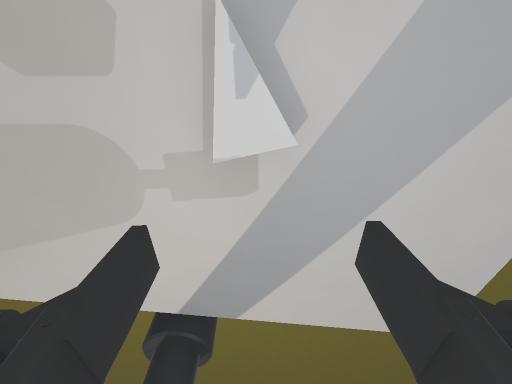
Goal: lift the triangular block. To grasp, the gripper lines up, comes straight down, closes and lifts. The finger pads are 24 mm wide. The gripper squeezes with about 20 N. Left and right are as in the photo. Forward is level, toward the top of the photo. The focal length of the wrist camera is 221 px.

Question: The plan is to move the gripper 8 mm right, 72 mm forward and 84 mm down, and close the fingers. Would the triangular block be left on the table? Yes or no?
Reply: No
